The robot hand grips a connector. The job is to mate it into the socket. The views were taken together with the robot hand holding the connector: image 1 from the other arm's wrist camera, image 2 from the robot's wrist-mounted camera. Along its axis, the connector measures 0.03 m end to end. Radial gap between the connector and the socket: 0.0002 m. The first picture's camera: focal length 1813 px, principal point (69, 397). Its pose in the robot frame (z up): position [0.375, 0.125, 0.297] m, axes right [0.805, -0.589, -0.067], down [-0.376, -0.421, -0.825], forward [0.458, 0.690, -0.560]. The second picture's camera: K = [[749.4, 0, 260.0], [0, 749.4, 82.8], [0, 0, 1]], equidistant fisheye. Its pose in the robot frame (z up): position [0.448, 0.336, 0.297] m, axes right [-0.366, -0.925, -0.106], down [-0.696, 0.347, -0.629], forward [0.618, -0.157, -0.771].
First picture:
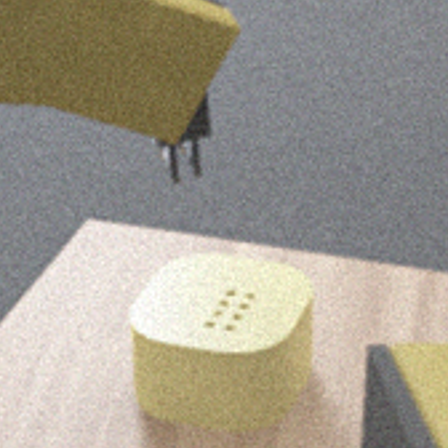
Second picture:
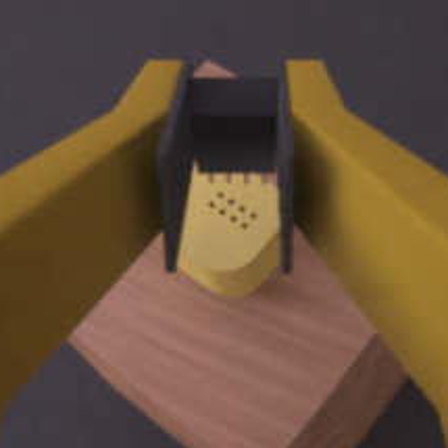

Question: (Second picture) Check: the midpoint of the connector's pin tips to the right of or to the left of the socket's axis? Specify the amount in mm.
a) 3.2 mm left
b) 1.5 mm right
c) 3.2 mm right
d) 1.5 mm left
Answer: c
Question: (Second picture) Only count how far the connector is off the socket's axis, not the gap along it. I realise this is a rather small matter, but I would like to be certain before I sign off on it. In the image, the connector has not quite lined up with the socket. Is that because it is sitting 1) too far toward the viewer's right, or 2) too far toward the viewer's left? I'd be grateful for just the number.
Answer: 1
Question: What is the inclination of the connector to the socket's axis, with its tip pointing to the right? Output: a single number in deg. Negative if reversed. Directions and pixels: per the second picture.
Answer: -5
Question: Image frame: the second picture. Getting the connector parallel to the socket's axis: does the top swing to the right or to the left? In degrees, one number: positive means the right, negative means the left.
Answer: -5
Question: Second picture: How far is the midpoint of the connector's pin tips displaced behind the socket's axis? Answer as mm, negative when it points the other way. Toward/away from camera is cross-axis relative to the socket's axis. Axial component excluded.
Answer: -11.3
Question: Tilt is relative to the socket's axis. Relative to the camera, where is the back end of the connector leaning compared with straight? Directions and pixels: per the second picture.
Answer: Toward the camera
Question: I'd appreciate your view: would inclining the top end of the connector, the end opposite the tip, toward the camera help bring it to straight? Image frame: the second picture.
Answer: No
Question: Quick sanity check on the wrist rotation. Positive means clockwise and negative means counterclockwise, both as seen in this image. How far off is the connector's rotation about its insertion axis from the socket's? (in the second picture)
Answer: -38°
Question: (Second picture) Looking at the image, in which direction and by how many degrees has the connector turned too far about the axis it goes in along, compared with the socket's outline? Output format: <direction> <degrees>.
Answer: counterclockwise 38
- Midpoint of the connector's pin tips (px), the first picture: (176, 160)
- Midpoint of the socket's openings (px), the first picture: (230, 310)
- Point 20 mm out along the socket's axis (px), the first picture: (228, 204)
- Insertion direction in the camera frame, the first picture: [0.07, 0.83, 0.56]
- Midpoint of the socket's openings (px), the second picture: (232, 210)
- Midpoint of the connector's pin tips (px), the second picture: (237, 173)
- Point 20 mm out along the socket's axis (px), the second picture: (220, 166)
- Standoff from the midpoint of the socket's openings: 32.6 mm
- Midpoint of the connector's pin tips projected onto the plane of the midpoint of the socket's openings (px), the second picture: (255, 245)
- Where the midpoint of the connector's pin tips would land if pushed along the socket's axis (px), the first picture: (182, 338)
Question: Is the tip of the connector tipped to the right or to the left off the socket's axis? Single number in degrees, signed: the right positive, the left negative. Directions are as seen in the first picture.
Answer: 4
